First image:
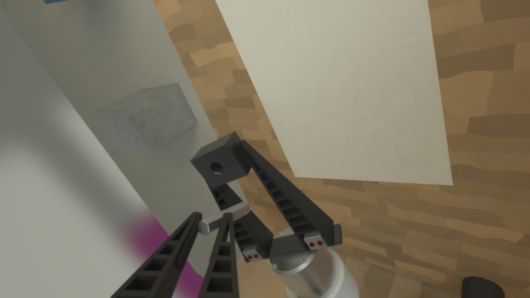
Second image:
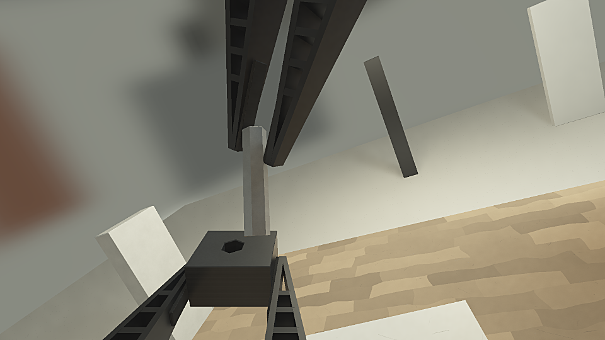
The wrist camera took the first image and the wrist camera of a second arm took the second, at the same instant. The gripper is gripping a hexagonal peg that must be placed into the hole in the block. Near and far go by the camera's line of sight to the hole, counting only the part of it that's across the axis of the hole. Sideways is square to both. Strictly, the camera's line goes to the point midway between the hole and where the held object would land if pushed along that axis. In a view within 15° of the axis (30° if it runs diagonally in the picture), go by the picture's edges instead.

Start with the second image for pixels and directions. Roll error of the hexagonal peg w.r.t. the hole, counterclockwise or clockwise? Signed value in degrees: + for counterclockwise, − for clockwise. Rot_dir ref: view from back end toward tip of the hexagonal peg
-10
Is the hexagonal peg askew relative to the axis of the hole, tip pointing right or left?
left
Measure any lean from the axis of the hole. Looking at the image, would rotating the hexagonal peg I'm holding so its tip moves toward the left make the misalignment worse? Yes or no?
Yes
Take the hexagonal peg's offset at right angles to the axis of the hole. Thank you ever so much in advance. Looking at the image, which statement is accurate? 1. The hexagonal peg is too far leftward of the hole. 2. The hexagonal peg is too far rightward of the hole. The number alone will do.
2
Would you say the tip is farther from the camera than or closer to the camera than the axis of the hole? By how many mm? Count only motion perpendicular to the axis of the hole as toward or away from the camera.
closer, 33 mm
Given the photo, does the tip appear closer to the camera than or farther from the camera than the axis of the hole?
closer
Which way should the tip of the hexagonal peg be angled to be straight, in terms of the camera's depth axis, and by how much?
Away from the camera, 30°
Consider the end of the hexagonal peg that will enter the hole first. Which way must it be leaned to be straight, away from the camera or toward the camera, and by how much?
Away from the camera, 30°
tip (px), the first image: [245, 207]
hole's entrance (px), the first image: [216, 168]
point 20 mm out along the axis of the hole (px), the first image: [206, 183]
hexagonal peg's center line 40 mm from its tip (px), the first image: [208, 225]
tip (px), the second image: [257, 235]
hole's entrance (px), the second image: [232, 246]
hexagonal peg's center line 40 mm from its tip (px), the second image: [254, 139]
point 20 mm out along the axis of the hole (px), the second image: [229, 211]
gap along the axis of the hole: 24 mm
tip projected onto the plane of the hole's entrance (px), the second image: [260, 286]
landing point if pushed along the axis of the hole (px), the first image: [253, 187]
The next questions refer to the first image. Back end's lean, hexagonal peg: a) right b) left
b
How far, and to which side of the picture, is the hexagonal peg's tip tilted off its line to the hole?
27° to the right
